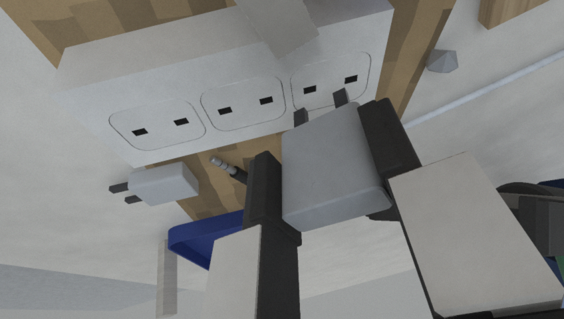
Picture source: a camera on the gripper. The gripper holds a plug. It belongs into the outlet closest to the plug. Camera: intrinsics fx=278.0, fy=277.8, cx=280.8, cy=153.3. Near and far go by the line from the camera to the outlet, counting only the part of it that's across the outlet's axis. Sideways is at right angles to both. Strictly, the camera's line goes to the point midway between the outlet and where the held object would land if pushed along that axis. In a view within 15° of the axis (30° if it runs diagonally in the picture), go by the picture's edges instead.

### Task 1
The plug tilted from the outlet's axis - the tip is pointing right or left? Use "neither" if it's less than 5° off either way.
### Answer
Right
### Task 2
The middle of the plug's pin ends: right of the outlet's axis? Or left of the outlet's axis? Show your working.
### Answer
Tip at (319, 102), outlet at (330, 84)
Gap along the axis ≈ 9.8 mm
Pushed straight in, it lands at (314, 88)
Its miss has a component of 16.5 px left
Scale that way ≈ 1.98 px/mm
Offset = 16.5 / 1.98 = 8.3 mm
Answer: Left
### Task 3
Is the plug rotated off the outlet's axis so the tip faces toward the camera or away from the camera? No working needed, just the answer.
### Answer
Away
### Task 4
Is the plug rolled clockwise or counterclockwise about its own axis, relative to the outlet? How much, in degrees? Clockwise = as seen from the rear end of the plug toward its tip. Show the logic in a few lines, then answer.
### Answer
Across its tip, its midline runs from (295, 114) to (346, 89)
Matched to the outlet, that would run from (291, 105) to (348, 98)
So it's rolled about 25° counterclockwise
Answer: 25° counterclockwise
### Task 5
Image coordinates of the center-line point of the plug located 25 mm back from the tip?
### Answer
(324, 138)
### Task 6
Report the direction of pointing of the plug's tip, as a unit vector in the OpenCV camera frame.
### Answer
[0.00, -0.76, 0.65]
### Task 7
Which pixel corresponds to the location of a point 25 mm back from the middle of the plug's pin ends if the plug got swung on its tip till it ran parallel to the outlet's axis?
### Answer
(335, 141)
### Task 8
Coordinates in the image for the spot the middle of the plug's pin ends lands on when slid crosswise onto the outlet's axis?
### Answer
(336, 97)
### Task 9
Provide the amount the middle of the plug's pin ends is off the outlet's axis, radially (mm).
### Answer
8.6
